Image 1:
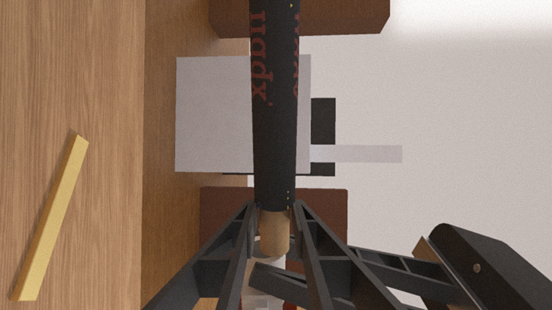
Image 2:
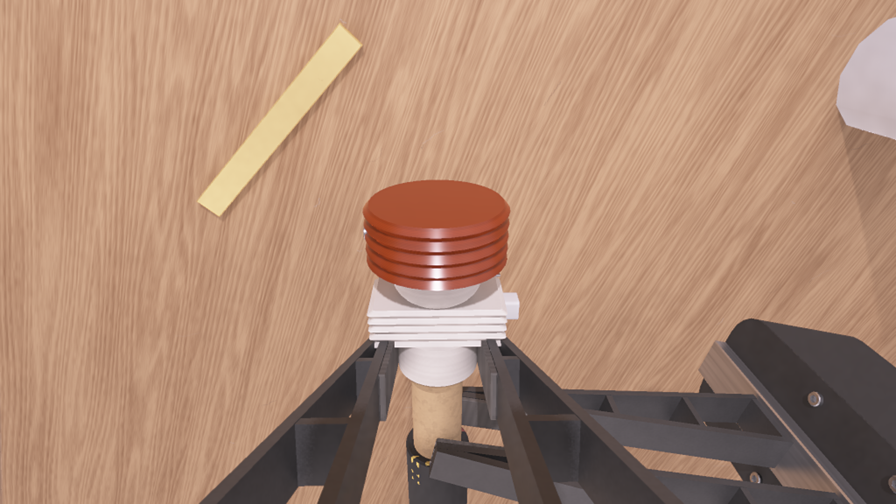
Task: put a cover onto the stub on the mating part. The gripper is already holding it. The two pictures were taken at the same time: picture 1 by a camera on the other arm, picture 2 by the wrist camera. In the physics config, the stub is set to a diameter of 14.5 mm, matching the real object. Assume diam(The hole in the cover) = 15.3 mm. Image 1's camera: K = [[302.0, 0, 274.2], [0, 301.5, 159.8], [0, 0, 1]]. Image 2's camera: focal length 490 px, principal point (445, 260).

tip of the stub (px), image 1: (274, 247)
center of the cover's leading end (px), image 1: (262, 248)
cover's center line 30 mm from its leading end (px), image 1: (263, 295)
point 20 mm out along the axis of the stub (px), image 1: (274, 279)
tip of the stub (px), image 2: (436, 375)
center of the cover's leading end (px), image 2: (437, 360)
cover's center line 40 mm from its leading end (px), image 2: (436, 235)
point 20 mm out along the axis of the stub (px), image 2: (436, 315)
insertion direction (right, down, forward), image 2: [0.00, 0.89, 0.46]
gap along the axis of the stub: 0 mm
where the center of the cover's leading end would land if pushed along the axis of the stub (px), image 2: (437, 361)
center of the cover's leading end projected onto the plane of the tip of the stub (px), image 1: (262, 247)

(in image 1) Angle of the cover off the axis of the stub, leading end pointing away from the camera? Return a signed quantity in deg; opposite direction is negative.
0

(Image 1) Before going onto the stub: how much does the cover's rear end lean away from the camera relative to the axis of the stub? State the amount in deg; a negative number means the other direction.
0

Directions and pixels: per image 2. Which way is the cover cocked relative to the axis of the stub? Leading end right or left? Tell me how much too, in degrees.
0°

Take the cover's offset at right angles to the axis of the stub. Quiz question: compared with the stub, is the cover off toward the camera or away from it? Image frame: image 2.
Away from it
